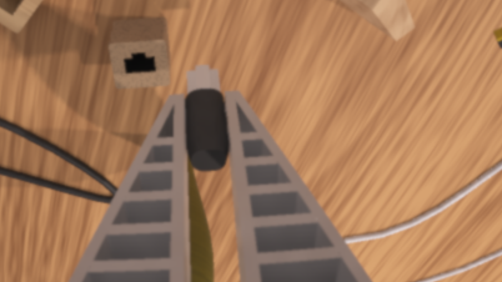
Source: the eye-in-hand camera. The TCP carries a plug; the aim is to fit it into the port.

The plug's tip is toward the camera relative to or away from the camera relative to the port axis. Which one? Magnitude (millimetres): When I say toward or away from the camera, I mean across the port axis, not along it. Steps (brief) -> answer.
Tip at (202, 76), port at (139, 65)
Gap along the axis ≈ 10.5 mm
Pushed straight in, it lands at (201, 61)
Its miss has a component of 4.7 px toward the camera
Scale that way ≈ 2.13 px/mm
Offset = 4.7 / 2.13 = 2.2 mm
Answer: Toward, 2.2 mm
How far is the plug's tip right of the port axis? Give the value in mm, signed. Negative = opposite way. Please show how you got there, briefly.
Tip at (202, 76), port at (139, 65)
Gap along the axis ≈ 10.5 mm
Pushed straight in, it lands at (201, 61)
Its miss has a component of 61.8 px right
Scale that way ≈ 2.56 px/mm
Offset = 61.8 / 2.56 = 24.1 mm
Answer: 24.1
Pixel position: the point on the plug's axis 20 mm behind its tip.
(205, 109)
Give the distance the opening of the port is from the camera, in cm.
22.4 cm
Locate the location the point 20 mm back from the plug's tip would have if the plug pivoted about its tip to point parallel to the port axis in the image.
(204, 109)
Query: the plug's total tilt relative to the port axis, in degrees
1°
